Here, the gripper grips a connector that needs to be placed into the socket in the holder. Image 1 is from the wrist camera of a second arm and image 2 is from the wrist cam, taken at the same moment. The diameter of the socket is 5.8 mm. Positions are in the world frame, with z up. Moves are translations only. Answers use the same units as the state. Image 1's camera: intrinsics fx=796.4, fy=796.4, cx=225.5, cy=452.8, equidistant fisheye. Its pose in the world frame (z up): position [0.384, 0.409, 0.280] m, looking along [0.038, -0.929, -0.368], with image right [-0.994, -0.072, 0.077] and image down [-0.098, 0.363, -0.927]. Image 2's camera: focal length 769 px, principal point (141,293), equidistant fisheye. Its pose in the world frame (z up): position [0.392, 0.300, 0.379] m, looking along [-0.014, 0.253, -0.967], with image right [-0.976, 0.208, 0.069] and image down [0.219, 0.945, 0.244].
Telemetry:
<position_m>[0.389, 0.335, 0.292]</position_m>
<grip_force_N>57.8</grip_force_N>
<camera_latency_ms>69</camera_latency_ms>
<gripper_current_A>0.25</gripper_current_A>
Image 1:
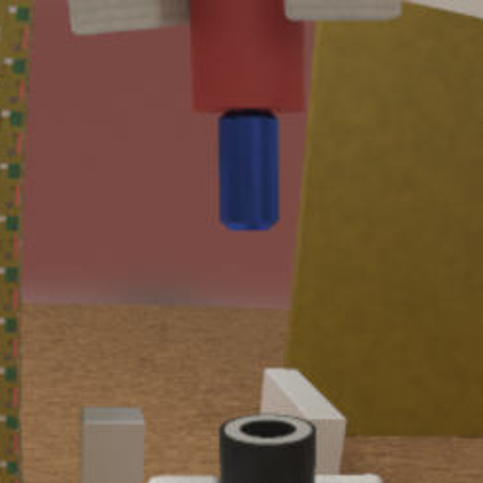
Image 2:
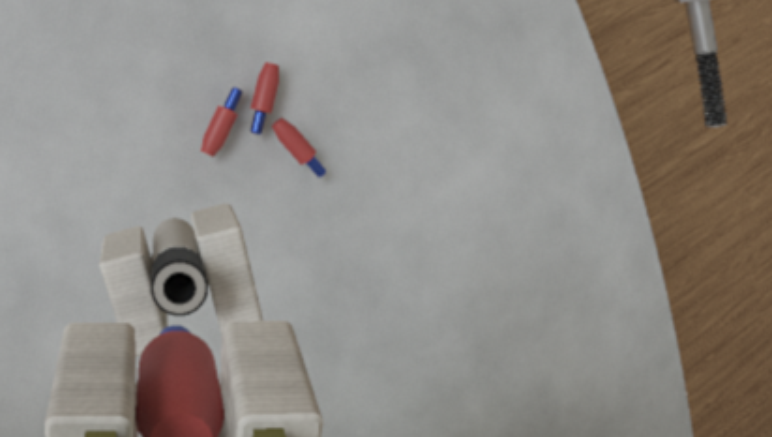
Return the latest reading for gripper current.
0.25 A
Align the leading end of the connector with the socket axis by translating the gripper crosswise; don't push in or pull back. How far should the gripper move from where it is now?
[-0.002, -0.003, 0.000]
